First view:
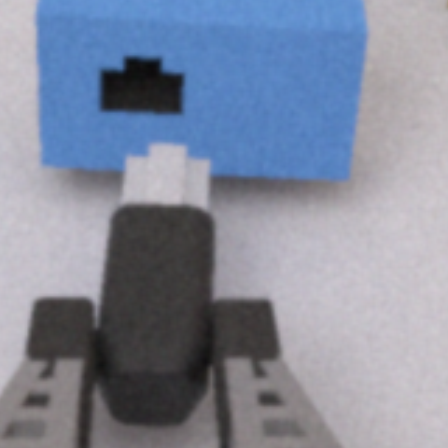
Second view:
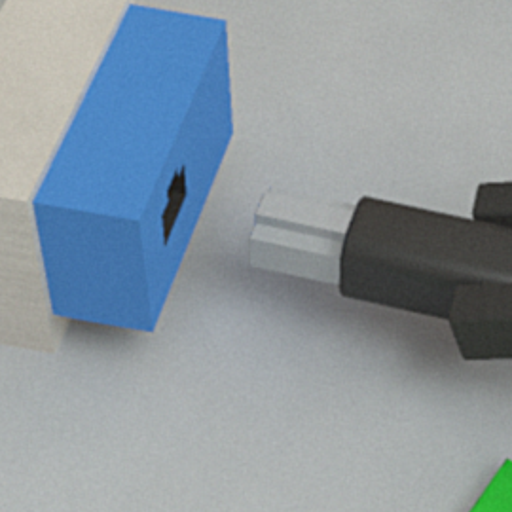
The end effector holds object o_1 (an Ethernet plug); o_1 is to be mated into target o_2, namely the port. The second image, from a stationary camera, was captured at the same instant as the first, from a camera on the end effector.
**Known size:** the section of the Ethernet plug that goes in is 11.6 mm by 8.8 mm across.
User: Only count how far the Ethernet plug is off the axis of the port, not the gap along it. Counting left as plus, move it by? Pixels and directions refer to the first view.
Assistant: 4 mm
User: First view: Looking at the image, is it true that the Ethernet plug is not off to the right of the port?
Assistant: No
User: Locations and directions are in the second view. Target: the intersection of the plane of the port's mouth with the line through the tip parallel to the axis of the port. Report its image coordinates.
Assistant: (184, 212)
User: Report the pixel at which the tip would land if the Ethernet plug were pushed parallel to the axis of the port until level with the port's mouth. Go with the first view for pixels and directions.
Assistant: (169, 128)
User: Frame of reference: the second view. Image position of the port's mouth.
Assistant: (174, 204)
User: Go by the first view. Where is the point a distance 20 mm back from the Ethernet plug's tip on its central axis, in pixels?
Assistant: (161, 264)
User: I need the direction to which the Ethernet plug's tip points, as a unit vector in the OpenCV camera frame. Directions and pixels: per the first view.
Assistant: [-0.01, -0.71, 0.70]
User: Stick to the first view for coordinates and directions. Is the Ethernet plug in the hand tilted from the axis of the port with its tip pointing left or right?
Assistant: Right
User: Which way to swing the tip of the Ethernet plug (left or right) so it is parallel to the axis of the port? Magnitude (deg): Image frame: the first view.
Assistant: 2.0° left
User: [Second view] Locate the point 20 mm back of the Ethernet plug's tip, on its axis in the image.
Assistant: (380, 252)
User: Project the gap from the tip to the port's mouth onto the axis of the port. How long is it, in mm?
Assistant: 12 mm
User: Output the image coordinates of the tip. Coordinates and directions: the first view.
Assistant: (168, 175)
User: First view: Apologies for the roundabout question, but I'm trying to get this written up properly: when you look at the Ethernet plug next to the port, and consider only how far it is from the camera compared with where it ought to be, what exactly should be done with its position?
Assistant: Move it closer to the camera
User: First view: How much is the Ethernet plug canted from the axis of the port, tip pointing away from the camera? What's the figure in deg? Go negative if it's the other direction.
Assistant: -1.5
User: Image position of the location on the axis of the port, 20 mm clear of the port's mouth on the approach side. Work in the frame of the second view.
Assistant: (299, 226)
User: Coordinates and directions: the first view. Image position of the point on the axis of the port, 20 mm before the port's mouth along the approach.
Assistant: (138, 170)
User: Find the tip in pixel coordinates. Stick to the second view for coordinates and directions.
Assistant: (259, 225)
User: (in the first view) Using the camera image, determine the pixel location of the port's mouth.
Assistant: (141, 92)
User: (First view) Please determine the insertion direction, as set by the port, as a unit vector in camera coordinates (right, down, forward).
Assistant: [-0.05, -0.70, 0.71]
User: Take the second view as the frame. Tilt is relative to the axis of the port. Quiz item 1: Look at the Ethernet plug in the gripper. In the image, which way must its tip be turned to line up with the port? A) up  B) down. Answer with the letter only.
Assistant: B
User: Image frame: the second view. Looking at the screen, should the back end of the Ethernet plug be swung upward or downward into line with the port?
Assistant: upward
